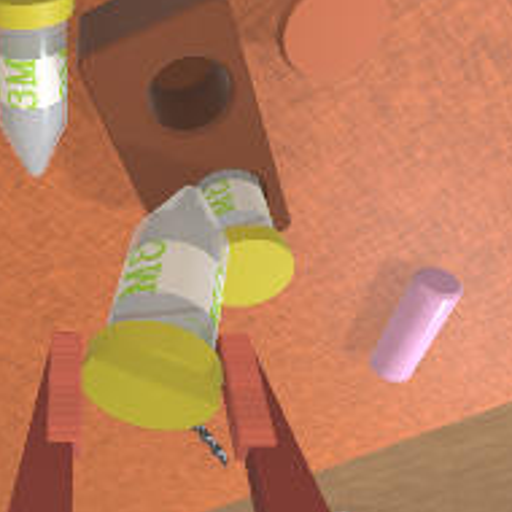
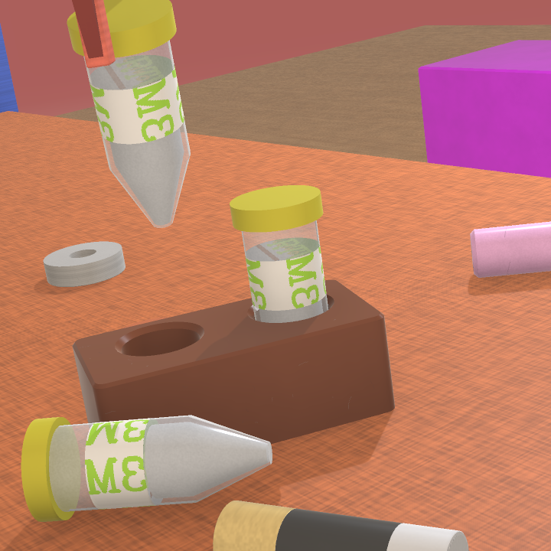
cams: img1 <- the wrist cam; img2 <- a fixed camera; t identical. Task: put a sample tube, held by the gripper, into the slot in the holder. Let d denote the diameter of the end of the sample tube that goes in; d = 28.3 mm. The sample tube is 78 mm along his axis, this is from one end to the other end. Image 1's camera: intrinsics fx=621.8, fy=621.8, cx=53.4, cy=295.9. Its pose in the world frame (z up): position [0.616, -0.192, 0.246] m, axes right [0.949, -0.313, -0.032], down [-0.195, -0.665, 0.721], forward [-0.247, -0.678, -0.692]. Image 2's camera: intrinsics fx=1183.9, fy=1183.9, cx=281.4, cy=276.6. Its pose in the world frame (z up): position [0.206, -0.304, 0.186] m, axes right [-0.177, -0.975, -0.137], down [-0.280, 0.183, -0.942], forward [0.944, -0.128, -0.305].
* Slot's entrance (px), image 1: x=188, y=97
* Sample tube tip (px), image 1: x=191, y=194
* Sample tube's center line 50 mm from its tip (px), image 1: x=166, y=308
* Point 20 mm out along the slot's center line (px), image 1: x=195, y=127
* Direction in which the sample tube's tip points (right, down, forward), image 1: [0.28, -0.72, 0.64]
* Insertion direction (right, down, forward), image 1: [0.03, -0.72, 0.69]
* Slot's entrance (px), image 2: x=159, y=338
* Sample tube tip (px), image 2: x=162, y=223
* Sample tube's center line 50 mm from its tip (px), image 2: x=136, y=93
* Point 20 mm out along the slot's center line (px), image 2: x=150, y=287
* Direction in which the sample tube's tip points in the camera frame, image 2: [0.12, 0.84, 0.53]
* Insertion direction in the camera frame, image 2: [0.14, 0.94, 0.31]
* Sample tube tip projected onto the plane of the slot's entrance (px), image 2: x=183, y=339
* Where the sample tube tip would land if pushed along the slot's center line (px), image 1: x=176, y=121
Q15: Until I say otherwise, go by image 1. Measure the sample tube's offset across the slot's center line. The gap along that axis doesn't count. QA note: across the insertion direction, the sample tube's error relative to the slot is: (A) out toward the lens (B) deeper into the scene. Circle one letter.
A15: B
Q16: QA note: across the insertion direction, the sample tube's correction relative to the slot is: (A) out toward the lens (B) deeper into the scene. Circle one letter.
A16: A
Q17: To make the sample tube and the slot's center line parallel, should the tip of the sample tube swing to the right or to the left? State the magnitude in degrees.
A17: Left, 14°
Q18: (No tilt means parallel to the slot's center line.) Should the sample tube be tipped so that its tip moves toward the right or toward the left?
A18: Its tip should move toward the left.
